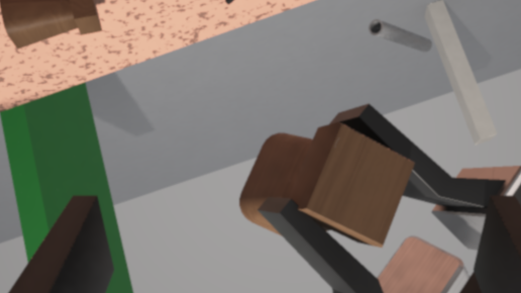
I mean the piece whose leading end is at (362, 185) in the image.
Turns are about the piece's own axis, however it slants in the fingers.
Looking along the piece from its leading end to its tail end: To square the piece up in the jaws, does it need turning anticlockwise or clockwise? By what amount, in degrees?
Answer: Clockwise, 17°
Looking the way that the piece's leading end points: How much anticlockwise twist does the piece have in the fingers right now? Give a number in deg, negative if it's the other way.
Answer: -17
